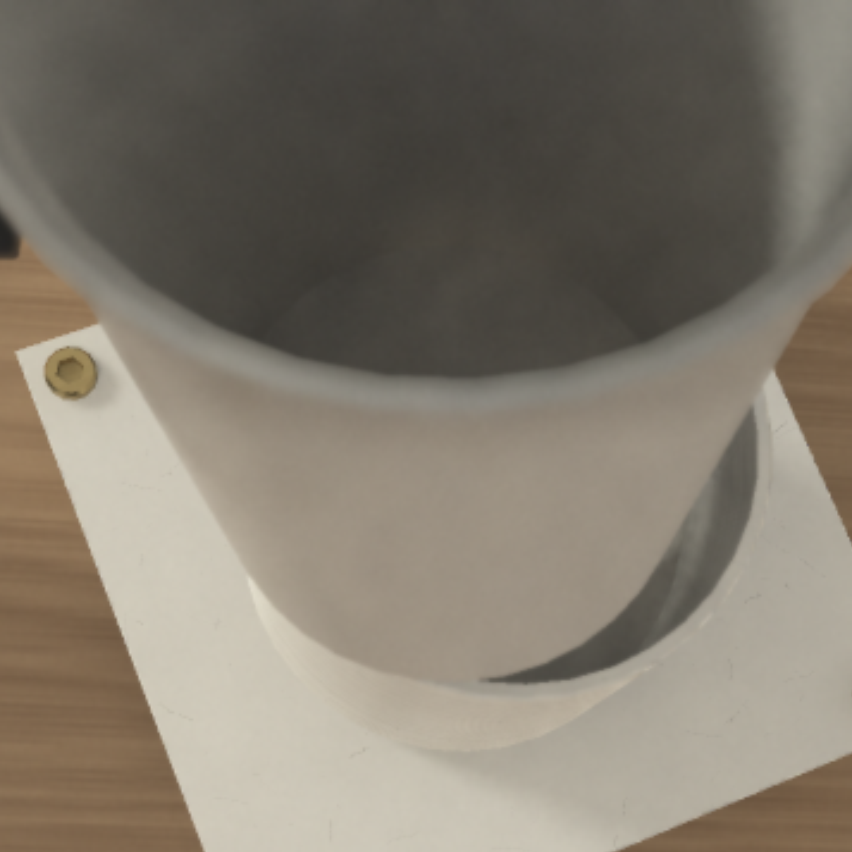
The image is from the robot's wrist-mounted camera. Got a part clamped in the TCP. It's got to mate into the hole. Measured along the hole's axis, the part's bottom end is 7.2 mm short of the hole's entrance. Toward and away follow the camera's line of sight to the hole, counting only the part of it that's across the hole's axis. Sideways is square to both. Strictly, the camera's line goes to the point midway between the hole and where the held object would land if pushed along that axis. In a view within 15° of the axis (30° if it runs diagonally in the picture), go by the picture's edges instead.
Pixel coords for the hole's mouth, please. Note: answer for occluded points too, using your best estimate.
(514,435)
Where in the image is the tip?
(450,452)
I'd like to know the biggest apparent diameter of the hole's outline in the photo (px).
503 px
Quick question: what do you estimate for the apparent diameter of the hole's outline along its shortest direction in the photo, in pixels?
474 px
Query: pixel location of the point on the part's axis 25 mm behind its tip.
(450,341)
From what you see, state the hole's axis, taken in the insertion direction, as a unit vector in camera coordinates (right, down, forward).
[-0.12, 0.20, 0.97]
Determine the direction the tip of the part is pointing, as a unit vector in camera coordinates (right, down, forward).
[0.00, 0.27, 0.96]
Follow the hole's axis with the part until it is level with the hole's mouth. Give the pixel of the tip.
(441,473)
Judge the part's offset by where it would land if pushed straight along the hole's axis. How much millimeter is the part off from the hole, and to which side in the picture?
4.9 mm to the left
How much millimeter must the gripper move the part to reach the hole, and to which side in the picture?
4.9 mm to the right
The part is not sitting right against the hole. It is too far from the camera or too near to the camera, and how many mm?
Too near to the camera, by 7.1 mm.
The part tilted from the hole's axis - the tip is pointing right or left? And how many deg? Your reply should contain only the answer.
Right, 8°
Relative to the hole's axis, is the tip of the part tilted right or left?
Right
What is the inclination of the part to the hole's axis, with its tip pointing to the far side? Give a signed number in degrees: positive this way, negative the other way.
-1
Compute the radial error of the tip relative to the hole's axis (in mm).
8.6 mm
